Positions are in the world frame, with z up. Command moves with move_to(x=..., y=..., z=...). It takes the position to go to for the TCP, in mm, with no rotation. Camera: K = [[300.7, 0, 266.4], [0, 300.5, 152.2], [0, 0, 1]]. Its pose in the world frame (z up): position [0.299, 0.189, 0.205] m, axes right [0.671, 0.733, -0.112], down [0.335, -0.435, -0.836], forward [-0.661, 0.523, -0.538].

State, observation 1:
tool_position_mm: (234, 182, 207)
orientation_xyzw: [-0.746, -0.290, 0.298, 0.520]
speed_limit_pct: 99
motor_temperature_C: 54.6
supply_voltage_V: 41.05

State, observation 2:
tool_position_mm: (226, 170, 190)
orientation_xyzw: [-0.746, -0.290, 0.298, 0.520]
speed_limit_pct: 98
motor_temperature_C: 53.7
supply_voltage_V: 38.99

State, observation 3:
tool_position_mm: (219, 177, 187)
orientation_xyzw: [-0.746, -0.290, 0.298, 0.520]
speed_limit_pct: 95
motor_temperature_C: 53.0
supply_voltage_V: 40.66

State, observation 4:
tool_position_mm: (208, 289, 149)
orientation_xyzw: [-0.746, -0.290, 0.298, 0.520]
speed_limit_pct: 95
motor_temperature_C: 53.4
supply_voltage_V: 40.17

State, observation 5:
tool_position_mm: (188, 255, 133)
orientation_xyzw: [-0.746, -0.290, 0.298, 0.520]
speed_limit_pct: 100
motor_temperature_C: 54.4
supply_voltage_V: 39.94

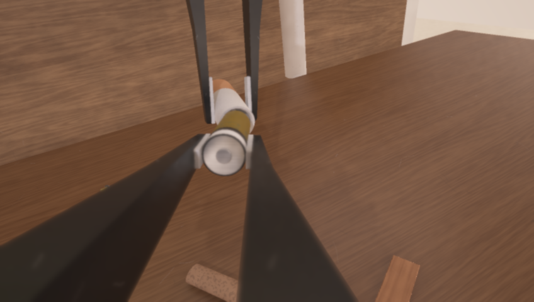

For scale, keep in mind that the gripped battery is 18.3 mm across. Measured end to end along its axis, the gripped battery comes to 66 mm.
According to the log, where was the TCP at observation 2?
(226, 170, 190)
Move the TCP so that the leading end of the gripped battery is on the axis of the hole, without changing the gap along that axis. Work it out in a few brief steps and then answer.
Now at (188, 255, 133)
Move by (1, 2, -2)
x: 188 + 1 = 189
y: 255 + 2 = 257
z: 133 - 2 = 131
Final answer: move_to(x=189, y=257, z=131)
